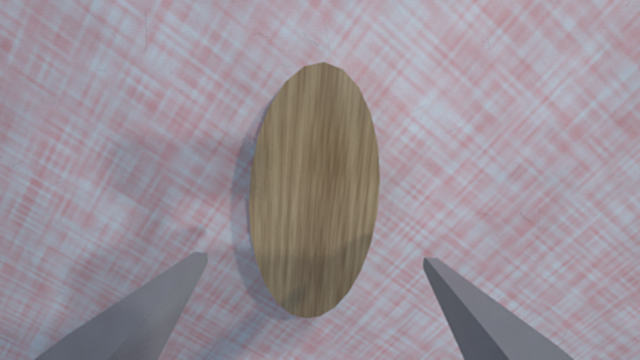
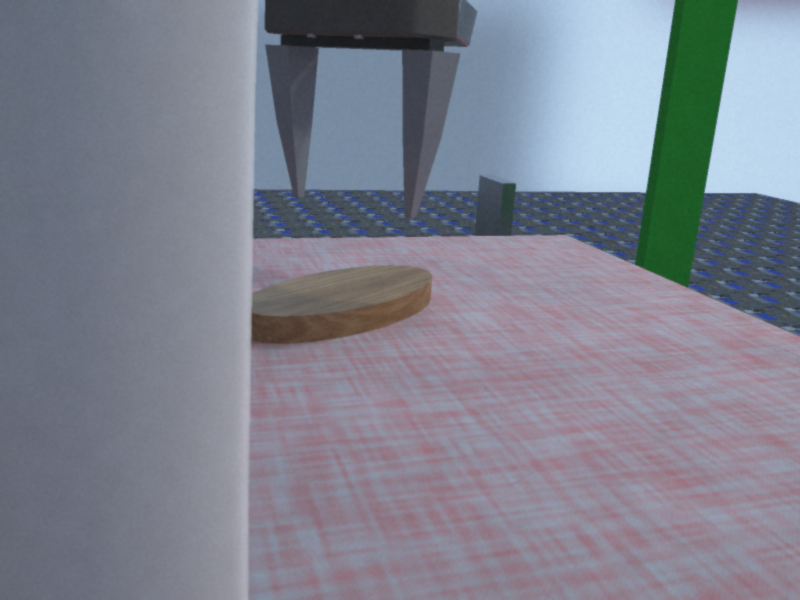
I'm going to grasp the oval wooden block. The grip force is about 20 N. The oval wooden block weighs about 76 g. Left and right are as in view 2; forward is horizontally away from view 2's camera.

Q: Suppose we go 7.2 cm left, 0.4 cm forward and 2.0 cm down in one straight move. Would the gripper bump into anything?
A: No
